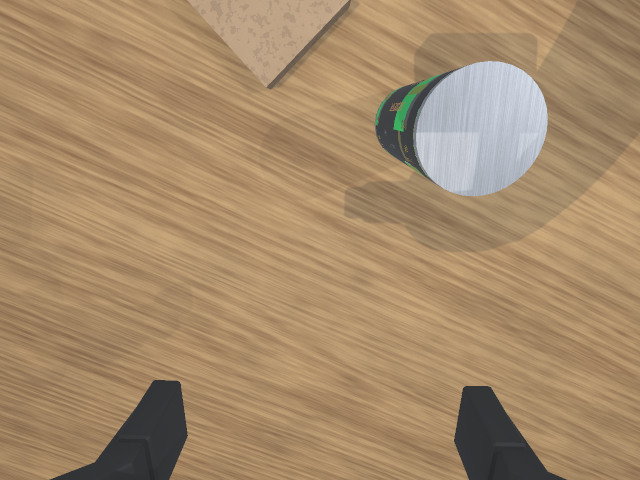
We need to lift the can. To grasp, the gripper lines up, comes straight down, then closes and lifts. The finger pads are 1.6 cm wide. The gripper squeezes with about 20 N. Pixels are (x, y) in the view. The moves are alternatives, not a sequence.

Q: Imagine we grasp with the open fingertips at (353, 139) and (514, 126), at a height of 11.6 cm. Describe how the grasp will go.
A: A finger hits the can on the way in.

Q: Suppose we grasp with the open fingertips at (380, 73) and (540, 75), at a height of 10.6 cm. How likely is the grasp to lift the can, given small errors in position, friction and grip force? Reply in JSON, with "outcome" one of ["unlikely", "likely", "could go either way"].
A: {"outcome": "could go either way"}

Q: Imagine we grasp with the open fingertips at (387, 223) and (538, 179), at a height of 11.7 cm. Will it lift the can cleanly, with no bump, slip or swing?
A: No.

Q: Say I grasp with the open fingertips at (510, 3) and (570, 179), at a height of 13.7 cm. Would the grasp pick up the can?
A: No.

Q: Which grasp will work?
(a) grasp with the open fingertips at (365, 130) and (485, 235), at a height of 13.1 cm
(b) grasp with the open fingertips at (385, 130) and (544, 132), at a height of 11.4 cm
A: (b)

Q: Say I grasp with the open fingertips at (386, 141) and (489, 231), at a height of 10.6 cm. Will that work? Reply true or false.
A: false

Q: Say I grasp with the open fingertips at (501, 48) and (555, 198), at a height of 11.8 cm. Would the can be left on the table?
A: Yes
